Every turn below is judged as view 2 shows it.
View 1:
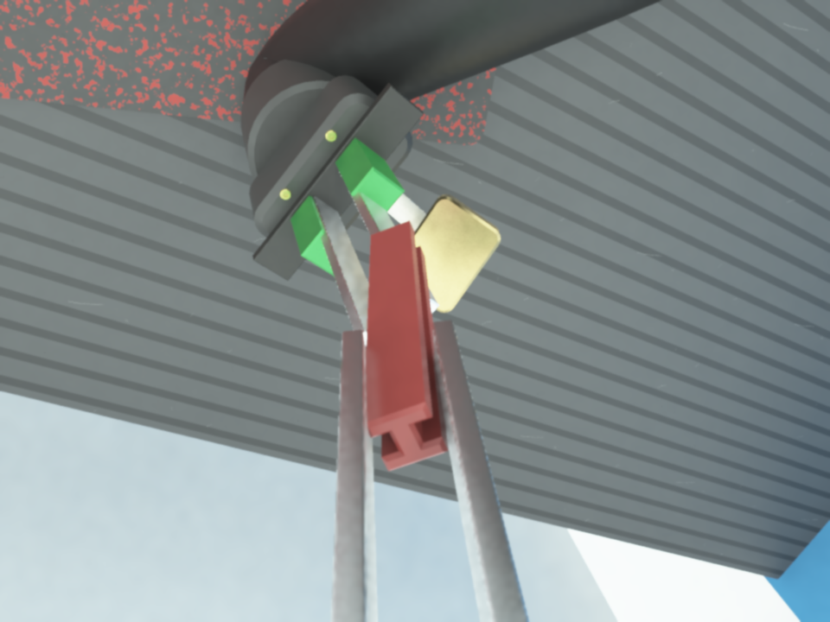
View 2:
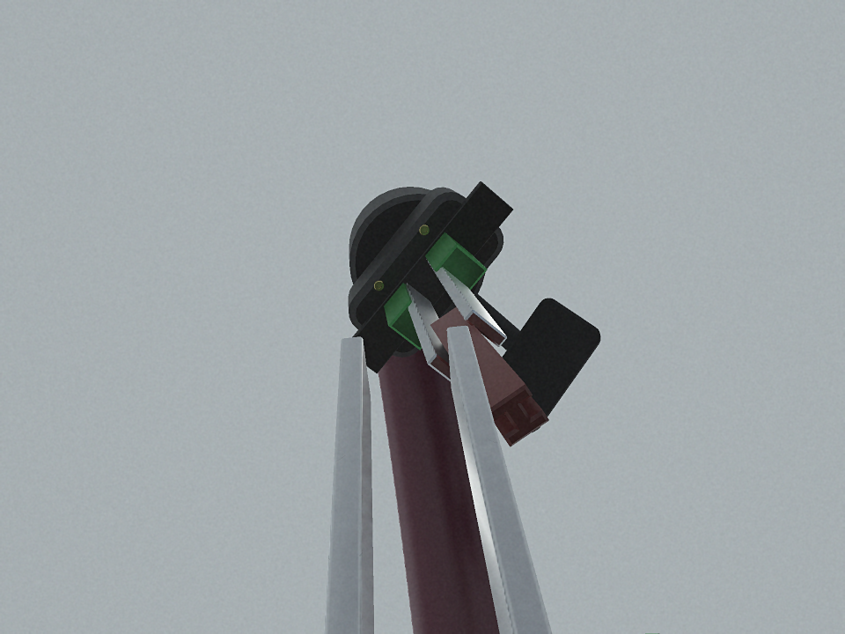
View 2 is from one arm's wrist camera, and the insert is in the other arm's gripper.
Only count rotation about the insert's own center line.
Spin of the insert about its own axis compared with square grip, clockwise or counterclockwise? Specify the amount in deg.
17 deg clockwise
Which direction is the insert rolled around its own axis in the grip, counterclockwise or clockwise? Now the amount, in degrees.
17 deg clockwise
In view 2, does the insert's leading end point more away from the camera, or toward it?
toward
